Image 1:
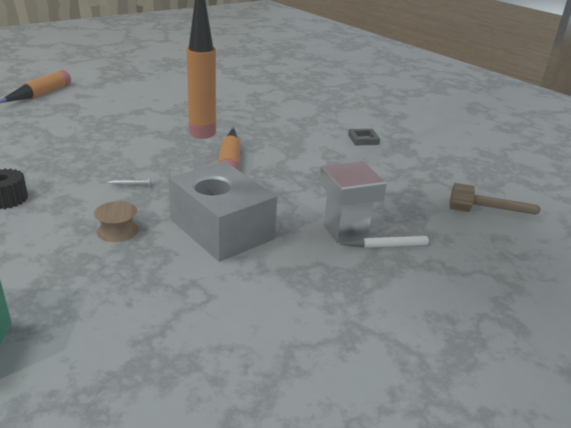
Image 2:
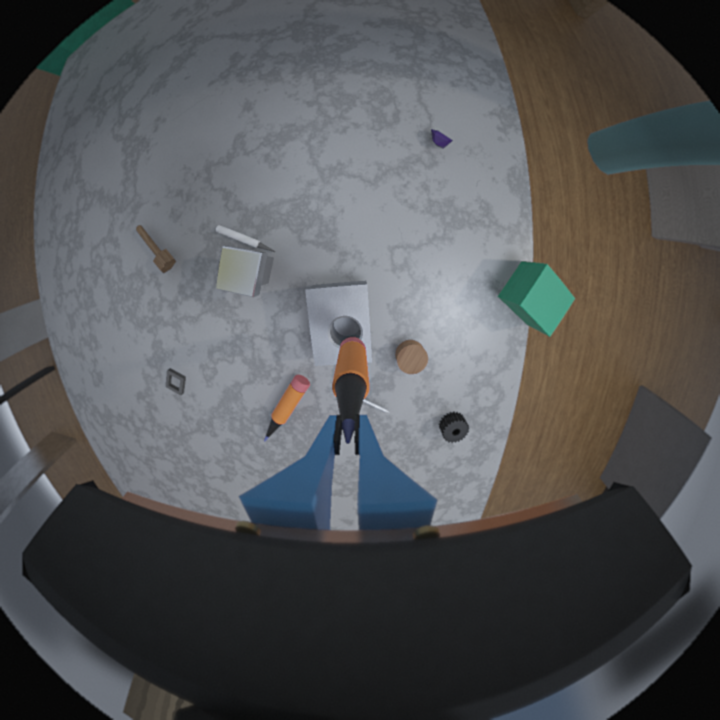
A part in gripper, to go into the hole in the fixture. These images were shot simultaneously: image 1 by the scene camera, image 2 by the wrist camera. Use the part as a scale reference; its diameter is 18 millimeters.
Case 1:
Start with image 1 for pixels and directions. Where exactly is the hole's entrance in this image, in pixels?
[212, 185]
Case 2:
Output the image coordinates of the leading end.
[202, 133]
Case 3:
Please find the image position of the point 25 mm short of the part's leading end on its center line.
[202, 98]
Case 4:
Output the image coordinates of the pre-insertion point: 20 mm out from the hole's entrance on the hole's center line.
[212, 160]
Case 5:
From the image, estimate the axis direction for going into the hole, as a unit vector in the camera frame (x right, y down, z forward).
[-0.06, 0.85, 0.53]
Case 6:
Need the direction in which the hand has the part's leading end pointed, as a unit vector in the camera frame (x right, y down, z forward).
[-0.06, 0.83, 0.55]
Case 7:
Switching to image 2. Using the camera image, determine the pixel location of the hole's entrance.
[345, 332]
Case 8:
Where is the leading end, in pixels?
[352, 349]
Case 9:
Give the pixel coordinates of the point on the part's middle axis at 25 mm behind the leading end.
[352, 363]
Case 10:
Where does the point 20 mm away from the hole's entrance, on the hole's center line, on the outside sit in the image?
[343, 340]
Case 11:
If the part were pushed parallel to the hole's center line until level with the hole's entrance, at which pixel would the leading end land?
[354, 332]
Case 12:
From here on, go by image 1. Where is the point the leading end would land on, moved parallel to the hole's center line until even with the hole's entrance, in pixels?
[203, 187]
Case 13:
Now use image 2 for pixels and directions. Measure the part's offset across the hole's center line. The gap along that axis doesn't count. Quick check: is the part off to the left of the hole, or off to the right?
It's off to the right.
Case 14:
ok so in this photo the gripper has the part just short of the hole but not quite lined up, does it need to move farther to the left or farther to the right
farther to the left
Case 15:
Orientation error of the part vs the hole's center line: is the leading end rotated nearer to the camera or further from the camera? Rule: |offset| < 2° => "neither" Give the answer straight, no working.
neither
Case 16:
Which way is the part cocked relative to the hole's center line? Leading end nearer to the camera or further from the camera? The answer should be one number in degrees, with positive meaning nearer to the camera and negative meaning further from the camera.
-1
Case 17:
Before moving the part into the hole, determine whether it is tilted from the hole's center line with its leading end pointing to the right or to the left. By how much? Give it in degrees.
0°
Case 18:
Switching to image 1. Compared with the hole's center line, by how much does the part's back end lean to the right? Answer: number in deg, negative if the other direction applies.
0
